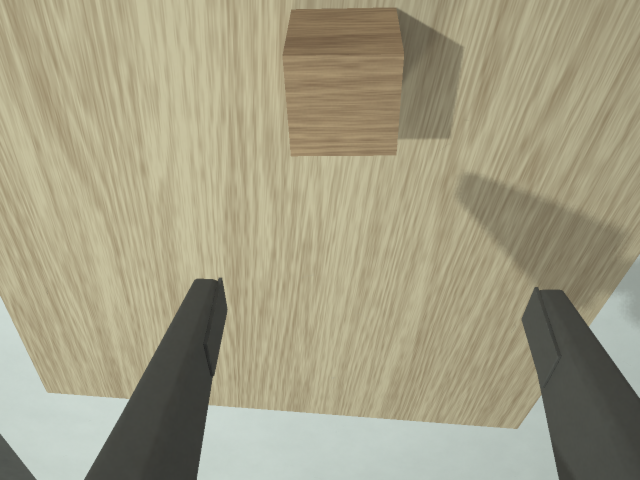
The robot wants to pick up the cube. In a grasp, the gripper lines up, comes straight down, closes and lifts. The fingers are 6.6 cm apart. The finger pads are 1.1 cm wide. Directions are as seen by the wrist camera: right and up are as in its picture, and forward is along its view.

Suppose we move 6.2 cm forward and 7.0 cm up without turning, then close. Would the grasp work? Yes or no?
Yes

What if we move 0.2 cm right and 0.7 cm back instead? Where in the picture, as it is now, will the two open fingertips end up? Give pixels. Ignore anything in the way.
(230, 296) and (551, 307)

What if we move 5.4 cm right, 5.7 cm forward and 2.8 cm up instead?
(421, 191) and (627, 196)
